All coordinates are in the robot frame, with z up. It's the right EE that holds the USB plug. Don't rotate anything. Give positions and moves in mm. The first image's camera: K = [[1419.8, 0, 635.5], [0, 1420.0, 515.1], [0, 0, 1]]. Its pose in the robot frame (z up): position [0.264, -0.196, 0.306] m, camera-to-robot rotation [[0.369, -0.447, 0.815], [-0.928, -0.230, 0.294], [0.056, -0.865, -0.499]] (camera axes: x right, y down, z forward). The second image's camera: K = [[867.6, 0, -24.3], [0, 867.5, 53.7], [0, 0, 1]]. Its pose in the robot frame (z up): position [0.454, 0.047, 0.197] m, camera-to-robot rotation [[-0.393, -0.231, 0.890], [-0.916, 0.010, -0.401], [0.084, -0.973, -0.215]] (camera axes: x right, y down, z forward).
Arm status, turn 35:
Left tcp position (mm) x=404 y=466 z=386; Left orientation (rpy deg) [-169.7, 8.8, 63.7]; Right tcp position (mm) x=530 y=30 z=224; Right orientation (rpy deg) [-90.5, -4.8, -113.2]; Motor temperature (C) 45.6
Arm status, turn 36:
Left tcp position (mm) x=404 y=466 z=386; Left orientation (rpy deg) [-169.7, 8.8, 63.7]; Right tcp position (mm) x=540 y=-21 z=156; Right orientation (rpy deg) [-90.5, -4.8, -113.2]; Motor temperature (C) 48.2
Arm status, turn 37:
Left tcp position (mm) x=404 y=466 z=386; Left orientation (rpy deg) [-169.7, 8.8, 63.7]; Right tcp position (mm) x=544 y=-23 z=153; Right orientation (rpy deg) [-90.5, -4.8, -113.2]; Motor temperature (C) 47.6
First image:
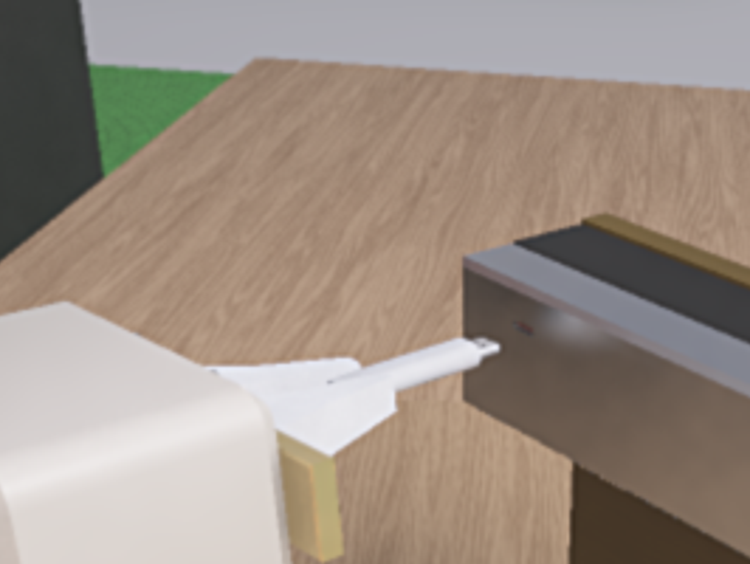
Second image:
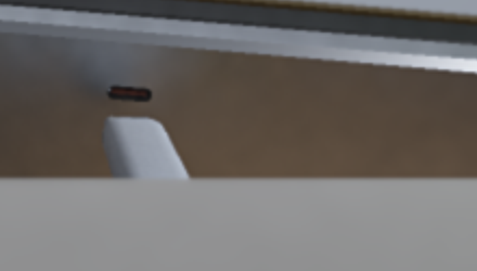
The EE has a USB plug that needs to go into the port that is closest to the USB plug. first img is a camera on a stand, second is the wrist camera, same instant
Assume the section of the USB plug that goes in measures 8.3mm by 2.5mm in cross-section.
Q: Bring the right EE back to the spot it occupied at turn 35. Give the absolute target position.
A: x=530 y=30 z=224
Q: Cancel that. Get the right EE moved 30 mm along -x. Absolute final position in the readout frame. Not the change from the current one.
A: x=514 y=-23 z=153
